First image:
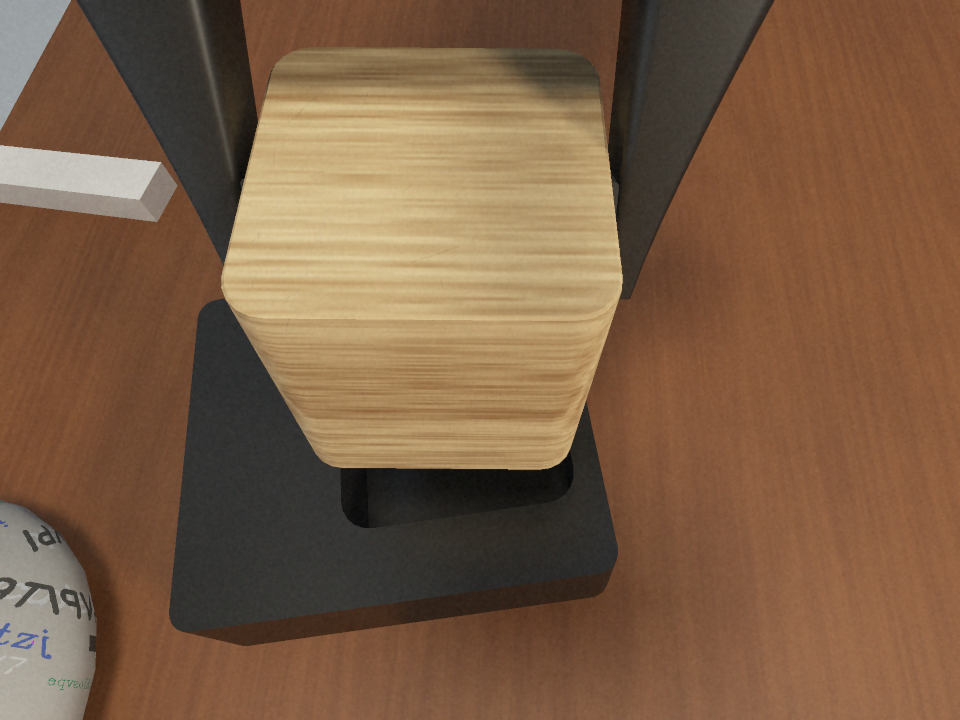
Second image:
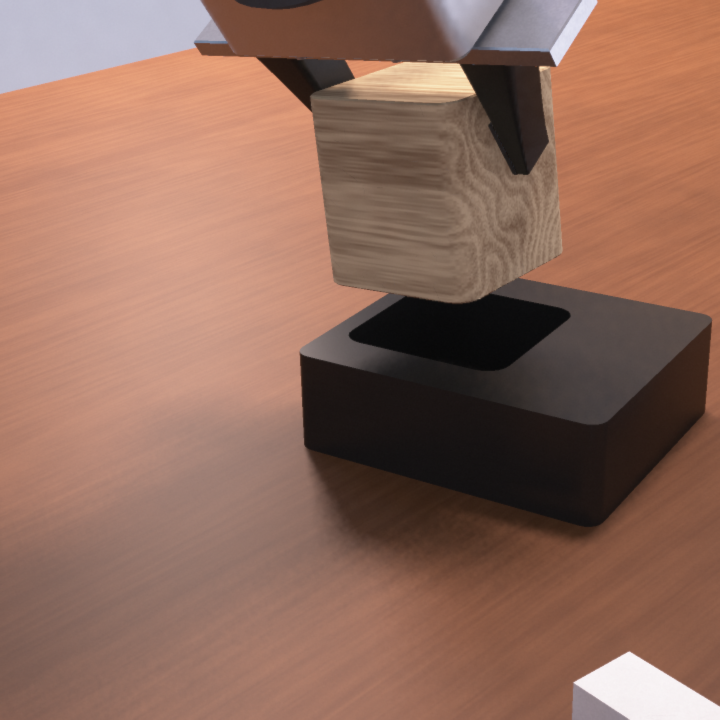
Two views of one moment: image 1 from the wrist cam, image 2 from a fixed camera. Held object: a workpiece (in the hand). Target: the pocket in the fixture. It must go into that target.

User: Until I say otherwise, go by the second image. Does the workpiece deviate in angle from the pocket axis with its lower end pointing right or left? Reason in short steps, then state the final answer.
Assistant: Lower end at (448, 266)
50 mm back along its center line: (432, 103)
If it were straight, that would be at (447, 104)
The difference has a component of 15.6 px left
At about 3.47 px/mm, that's 15.6 / 3.47 = 4.5 mm
Its back end leans asin(4.5 / 50) = 5° that way, so its lower end points right
=> Right

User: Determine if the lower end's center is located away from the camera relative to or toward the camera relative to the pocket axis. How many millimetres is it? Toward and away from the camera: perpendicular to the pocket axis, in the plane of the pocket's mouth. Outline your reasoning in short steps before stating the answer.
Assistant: The second image: lower end at (448, 266), pocket at (460, 324)
The first image: lower end at (445, 354), pocket at (448, 406)
Let g be the gap along the axis, d the offset away from the second image's camera, and s the offset to the right in the second image
s ≈ -3.9 mm
In the second image it looks 17.5 mm out along the axis: 0.92 g + 0.39 d = 17.5
In the first image it looks 11.2 mm out along the axis: 0.43 g - 0.86 d - 0.27 s = 11.2
Solving: g = 19.8 mm, d = -1.9 mm
=> 1.9 mm toward

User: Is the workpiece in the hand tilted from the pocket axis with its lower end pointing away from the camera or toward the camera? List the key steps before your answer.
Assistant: If it were straight, the workpiece would be seen about 69° from end-on
It's seen about 72° from end-on
Its back end leans 72 - 69 = 3° away from the camera, so its lower end points toward the camera
=> Toward

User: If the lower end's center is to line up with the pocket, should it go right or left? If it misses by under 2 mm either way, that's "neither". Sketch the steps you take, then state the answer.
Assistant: Lower end at (448, 266), pocket at (460, 324)
Gap along the axis ≈ 19.8 mm
Pushed straight in, it lands at (448, 326)
Its miss has a component of 12.5 px left
Scale that way ≈ 3.25 px/mm
Offset = 12.5 / 3.25 = 3.8 mm
=> Right

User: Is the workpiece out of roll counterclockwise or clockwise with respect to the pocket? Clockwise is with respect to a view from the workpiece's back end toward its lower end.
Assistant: Clockwise
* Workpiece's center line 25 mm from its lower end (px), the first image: (439, 288)
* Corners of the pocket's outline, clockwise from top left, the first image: (337, 329), (540, 298), (579, 498), (341, 532)
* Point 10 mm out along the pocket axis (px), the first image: (442, 389)
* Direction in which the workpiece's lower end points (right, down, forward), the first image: [0.00, 0.48, 0.88]
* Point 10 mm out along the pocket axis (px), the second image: (460, 294)
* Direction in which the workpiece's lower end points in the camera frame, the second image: [0.11, 0.93, 0.36]
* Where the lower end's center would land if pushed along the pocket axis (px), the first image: (456, 392)

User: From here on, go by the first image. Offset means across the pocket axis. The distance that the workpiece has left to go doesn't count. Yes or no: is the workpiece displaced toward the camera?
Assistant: No

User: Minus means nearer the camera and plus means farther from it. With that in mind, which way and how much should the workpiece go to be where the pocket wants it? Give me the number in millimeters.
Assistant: -3.0 mm
